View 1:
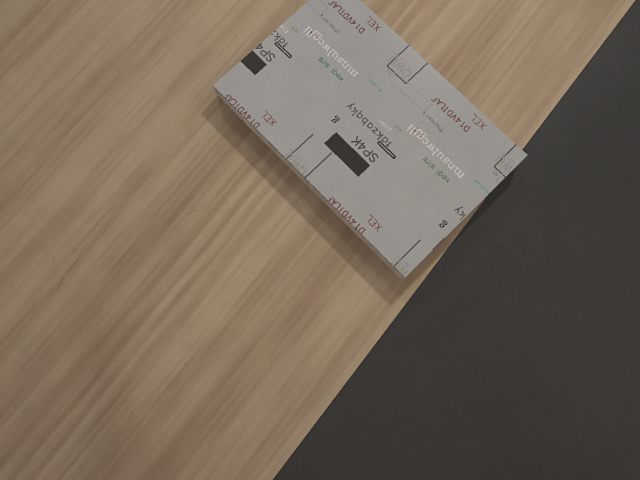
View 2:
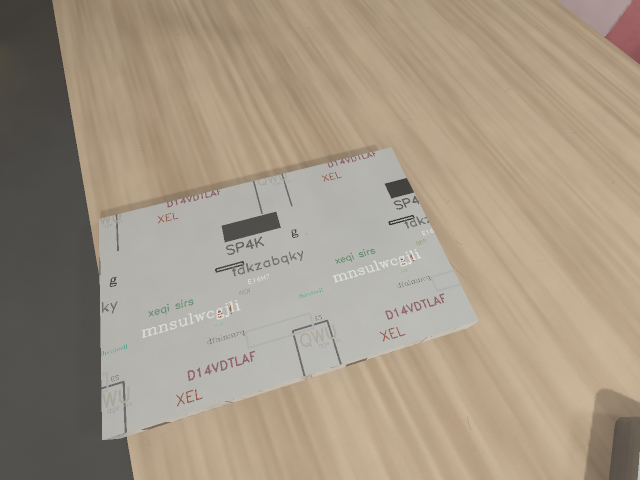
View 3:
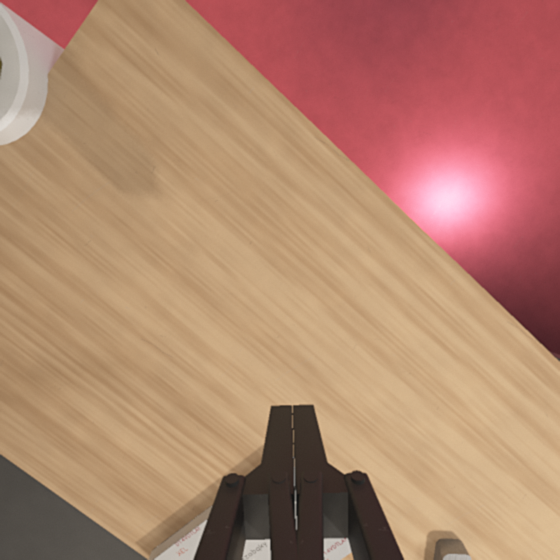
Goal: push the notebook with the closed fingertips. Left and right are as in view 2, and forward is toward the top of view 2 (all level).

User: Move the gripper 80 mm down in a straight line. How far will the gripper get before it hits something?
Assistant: All the way
